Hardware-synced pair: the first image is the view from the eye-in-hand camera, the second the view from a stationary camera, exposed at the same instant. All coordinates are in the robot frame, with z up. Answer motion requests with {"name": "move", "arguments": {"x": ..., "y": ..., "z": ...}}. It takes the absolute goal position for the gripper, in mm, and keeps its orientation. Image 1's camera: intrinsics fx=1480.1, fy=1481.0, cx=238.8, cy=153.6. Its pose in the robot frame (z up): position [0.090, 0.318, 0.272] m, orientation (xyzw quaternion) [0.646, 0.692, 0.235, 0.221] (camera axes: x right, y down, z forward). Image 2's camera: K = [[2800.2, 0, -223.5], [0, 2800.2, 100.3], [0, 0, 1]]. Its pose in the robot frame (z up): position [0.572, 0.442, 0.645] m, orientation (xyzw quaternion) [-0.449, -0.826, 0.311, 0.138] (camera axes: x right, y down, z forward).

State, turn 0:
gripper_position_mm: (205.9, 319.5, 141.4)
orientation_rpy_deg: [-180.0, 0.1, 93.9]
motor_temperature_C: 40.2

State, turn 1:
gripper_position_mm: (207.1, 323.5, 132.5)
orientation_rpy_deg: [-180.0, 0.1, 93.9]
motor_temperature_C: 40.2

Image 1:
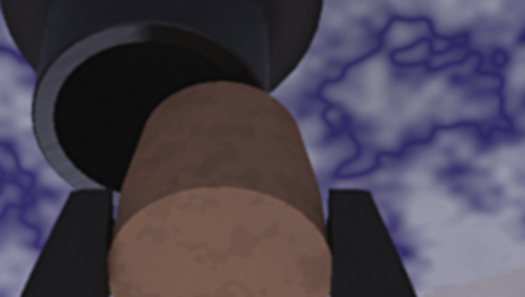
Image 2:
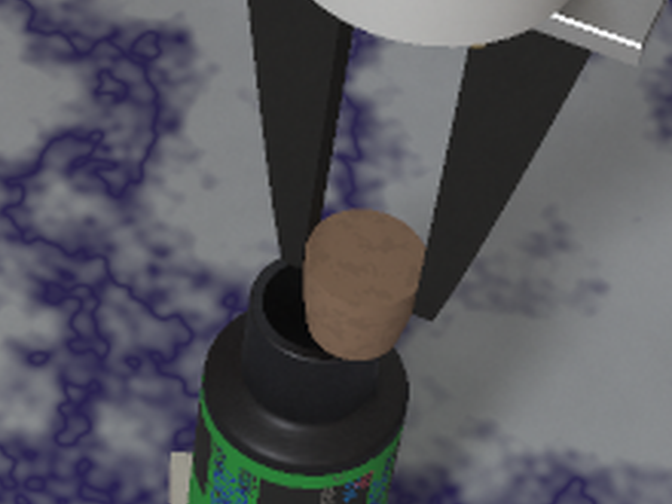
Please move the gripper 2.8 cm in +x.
{"name": "move", "arguments": {"x": 235.1, "y": 323.5, "z": 132.5}}

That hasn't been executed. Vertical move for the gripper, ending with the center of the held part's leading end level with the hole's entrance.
{"name": "move", "arguments": {"x": 207.1, "y": 323.5, "z": 130.2}}

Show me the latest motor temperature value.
40.2 C
